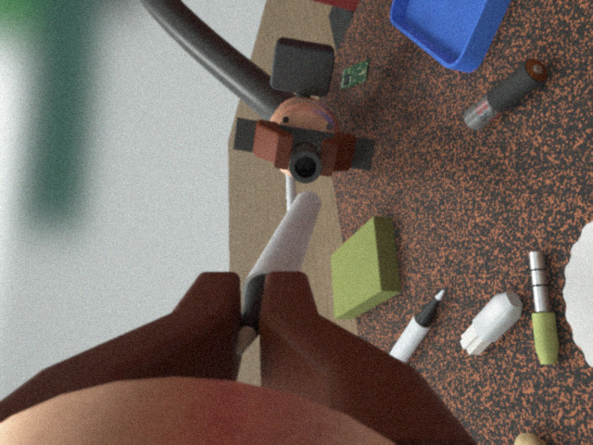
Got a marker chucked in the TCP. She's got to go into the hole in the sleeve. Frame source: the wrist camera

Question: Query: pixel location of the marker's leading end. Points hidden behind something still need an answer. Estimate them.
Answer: (307, 203)

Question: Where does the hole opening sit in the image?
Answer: (305, 167)

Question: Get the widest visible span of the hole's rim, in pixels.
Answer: 22 px

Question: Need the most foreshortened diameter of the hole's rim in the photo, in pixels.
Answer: 22 px

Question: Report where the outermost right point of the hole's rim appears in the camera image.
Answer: (316, 167)

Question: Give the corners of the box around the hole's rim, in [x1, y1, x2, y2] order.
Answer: [294, 156, 316, 178]

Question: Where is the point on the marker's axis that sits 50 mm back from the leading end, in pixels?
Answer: (295, 231)

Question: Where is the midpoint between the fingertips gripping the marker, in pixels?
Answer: (253, 315)

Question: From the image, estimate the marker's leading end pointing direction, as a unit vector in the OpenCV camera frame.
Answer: [0.12, -0.25, 0.96]

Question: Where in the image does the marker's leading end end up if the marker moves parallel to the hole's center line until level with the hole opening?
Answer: (305, 174)

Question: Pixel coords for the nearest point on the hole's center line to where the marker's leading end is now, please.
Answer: (307, 194)

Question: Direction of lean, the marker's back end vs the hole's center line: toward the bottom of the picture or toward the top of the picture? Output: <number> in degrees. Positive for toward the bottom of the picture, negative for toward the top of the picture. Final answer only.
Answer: -2

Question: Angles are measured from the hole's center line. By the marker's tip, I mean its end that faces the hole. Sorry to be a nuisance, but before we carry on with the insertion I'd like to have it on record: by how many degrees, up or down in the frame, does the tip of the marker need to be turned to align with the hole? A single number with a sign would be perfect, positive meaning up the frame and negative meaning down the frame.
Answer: +2°

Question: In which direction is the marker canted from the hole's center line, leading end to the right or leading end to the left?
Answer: Right

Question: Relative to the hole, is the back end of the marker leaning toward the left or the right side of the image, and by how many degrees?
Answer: Toward the left side, 7 degrees

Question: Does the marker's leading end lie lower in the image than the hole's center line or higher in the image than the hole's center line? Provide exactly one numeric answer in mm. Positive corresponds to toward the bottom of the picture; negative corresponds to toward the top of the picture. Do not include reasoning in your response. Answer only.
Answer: 4.7
